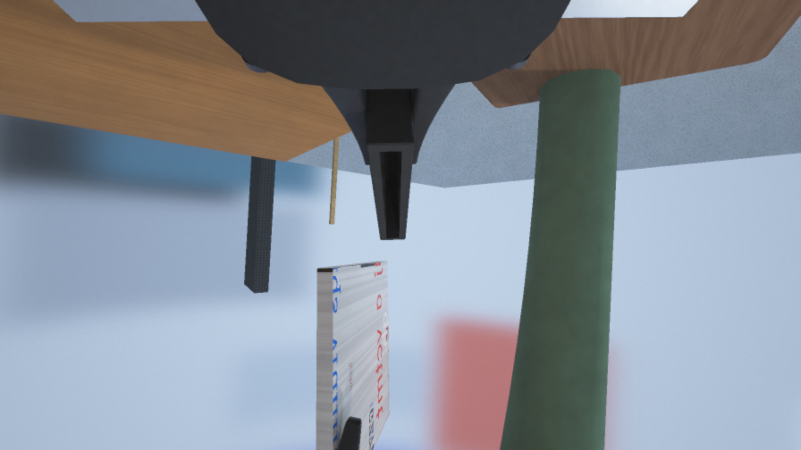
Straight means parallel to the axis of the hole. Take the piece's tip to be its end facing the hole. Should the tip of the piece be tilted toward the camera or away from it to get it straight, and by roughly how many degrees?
Away from the camera, 17°

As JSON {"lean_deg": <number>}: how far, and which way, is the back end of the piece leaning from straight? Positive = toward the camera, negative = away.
{"lean_deg": -17}

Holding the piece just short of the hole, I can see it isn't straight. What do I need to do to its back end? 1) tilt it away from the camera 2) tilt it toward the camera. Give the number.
2

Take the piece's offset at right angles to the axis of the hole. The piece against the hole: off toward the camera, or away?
away

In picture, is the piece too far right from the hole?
No
